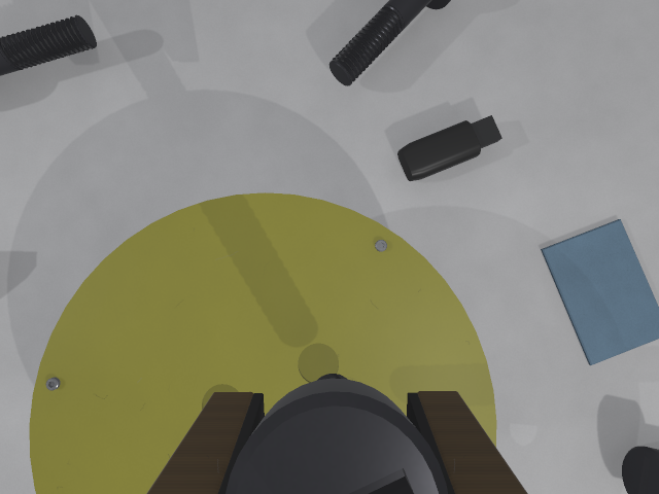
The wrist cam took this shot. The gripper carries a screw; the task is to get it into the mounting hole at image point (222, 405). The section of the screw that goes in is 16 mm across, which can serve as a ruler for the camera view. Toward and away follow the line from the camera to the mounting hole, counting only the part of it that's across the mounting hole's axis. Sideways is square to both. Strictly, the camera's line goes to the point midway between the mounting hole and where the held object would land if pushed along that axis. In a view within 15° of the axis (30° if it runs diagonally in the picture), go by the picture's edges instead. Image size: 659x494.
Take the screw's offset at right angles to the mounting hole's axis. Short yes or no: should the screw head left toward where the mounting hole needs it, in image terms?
Yes
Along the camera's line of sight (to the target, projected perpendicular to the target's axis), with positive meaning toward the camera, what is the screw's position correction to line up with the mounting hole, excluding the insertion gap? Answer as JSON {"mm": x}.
{"mm": -25.2}
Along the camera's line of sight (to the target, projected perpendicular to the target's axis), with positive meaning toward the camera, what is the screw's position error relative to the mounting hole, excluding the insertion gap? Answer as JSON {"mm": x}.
{"mm": 25.2}
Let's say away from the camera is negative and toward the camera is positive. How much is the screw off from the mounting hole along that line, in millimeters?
+25.2 mm
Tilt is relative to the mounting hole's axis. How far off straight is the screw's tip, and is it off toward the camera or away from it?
8°, away from the camera
